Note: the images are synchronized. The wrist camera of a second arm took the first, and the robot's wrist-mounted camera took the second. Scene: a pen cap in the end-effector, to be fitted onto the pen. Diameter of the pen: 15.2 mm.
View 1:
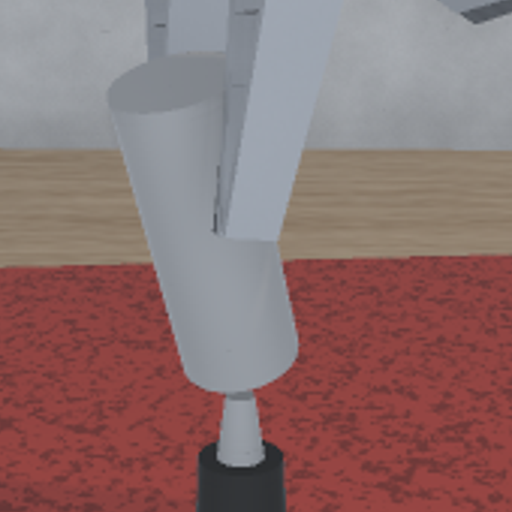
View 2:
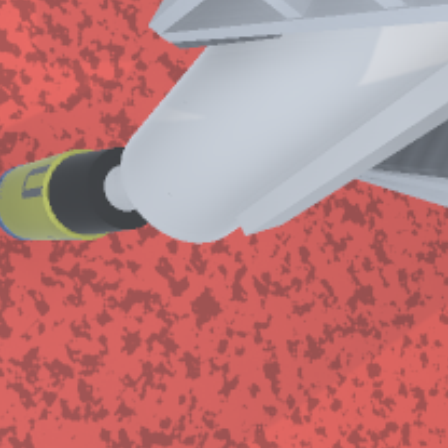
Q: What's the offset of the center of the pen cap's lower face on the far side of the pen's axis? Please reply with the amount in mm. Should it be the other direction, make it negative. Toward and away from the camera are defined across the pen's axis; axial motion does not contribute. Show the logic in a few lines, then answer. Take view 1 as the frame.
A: View 1: leading end at [240, 354], pen at [240, 395]
View 2: leading end at [182, 181], pen at [157, 182]
Let g be the gap along the axis, d the offset away from view 1's camera, and s the offset to the right in view 1
s ≈ 0.2 mm
In view 1 it looks 6.3 mm out along the axis: 0.92 g + 0.4 d = 6.3
In view 2 it looks 0.3 mm across the axis (down is positive): 0.86 d + 0.51 s = 0.3
Solving: g = 6.7 mm, d = 0.2 mm
So: 0.2
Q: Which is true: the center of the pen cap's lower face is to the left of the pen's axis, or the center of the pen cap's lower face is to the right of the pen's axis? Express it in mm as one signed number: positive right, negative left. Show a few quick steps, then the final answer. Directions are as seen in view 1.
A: Leading end at [240, 354], pen at [240, 395]
Gap along the axis ≈ 6.8 mm
Pushed straight on, it lands at [241, 394]
Its miss has a component of 1.3 px right
Scale that way ≈ 6.34 px/mm
Offset = 1.3 / 6.34 = 0.2 mm
So: 0.2
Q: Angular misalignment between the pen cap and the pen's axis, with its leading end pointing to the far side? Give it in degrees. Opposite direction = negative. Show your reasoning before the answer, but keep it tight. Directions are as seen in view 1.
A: If it were straight, the pen cap would be seen about 69° from end-on
It's seen about 52° from end-on
Its back end leans 69 - 52 = 17° to the near side, so its leading end points to the far side
So: 17
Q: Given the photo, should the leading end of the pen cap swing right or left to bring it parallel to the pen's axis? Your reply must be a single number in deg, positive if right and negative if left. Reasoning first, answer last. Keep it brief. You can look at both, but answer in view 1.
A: Leading end at [240, 354]
30 mm back along its center line: [200, 192]
If it were straight, that would be at [238, 166]
The difference has a component of 38.1 px left
At about 6.82 px/mm, that's 38.1 / 6.82 = 5.6 mm
Its back end leans asin(5.6 / 30) = 11° that way, so its leading end points right
So: -11
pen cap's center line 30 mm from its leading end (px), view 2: [312, 61]
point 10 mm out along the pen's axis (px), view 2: [195, 177]
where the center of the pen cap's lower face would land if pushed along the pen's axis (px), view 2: [157, 184]
